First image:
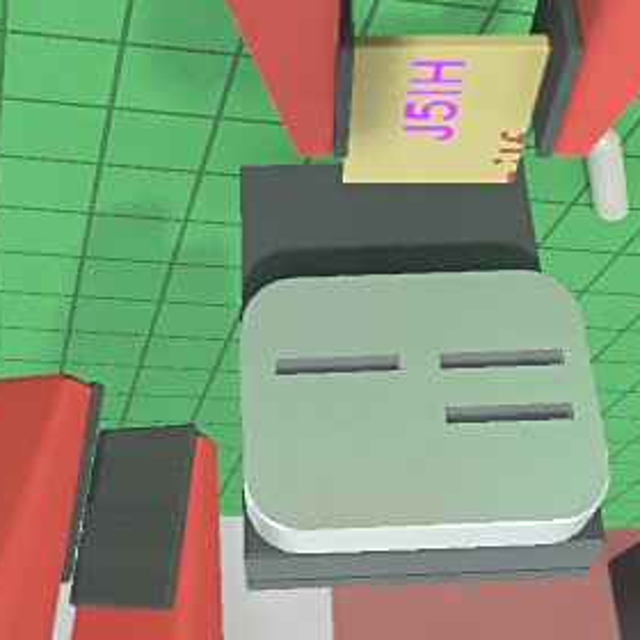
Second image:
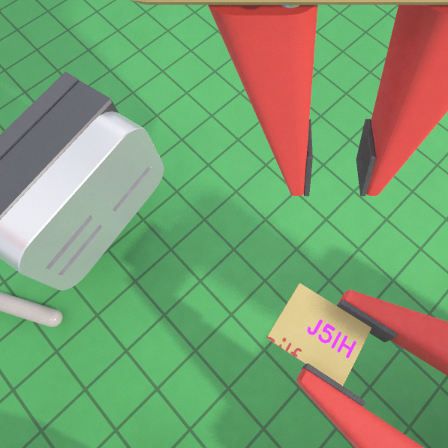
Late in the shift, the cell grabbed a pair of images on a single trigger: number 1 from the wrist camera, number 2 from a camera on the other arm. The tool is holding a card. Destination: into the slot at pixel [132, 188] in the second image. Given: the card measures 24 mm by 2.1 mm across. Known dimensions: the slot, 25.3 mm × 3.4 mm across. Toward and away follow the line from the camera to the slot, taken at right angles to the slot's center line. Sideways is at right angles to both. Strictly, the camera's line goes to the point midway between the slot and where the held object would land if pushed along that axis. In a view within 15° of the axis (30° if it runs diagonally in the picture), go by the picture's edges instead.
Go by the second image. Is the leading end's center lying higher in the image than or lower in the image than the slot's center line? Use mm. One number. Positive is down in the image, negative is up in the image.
8.8
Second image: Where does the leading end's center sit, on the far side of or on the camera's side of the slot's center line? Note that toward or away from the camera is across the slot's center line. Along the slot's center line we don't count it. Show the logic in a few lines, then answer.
The second image: leading end at (283, 309), slot at (132, 188)
The first image: leading end at (427, 177), slot at (337, 364)
Let g be the gap along the axis, d the offset away from the second image's camera, and s the offset downward in the second image
s ≈ 8.8 mm
In the second image it looks 72.1 mm out along the axis: 0.89 g + 0.45 d - 0.01 s = 72.1
In the first image it looks 27.0 mm out along the axis: 0.38 g + 0.89 d + 0.25 s = 27.0
Solving: g = 85.5 mm, d = -8.6 mm
Answer: Camera's side
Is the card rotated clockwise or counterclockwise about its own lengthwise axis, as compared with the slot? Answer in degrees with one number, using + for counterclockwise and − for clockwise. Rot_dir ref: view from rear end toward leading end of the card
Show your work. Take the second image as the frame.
Across its leading end, its midline runs from (266, 337) to (299, 283)
Matched to the slot, that would run from (266, 338) to (299, 283)
So it's rolled about 2° clockwise
Answer: -2
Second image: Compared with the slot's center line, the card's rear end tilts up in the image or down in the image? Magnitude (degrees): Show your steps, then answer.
Leading end at (283, 309)
30 mm back along its center line: (352, 354)
If it were straight, that would be at (352, 354)
The difference has a component of 0.0 px down in the image
At about 2.8 px/mm, that's 0.0 / 2.8 = 0.0 mm
Its rear end leans asin(0.0 / 30) = 0° that way
Answer: 0°
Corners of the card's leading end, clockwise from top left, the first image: (342, 170), (510, 170), (512, 183), (342, 183)
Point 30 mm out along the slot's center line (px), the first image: (342, 300)
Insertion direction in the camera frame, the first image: [0.00, 0.57, 0.82]
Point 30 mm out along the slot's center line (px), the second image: (186, 222)
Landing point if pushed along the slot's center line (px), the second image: (112, 199)
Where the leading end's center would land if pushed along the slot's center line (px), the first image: (390, 398)
